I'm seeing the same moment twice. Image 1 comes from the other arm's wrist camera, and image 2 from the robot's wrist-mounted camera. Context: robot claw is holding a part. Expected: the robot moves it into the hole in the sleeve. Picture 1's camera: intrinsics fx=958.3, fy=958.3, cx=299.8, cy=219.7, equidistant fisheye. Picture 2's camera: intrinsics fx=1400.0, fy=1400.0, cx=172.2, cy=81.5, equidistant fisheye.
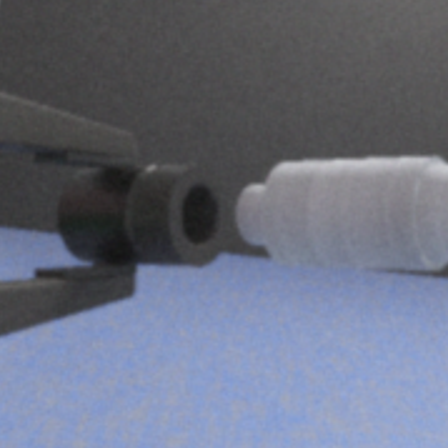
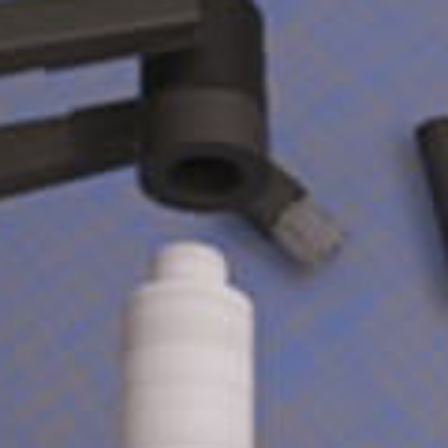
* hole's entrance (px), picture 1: (200, 215)
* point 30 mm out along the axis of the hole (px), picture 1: (379, 215)
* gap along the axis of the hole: 10.9 mm
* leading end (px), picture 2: (187, 262)
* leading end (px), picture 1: (253, 214)
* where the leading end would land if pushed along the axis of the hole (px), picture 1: (192, 215)

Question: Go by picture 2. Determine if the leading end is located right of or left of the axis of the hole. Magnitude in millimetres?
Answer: 2.1 mm left

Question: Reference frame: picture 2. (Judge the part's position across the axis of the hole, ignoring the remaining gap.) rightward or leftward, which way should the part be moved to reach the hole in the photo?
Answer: rightward

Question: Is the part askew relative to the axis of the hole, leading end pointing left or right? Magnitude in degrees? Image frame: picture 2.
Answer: 1° right

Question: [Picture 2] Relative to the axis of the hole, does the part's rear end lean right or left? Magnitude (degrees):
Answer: 1° left
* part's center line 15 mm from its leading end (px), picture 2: (184, 385)
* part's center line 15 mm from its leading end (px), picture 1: (344, 214)
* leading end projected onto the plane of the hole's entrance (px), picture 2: (186, 179)
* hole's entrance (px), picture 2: (204, 178)
